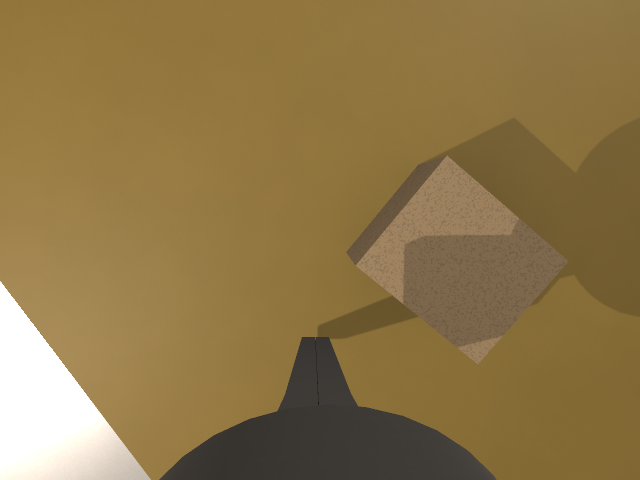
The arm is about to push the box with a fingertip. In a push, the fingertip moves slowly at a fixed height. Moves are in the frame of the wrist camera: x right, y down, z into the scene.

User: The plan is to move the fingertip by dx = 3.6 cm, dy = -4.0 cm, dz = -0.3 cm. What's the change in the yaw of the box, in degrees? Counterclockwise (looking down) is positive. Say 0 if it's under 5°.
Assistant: -12
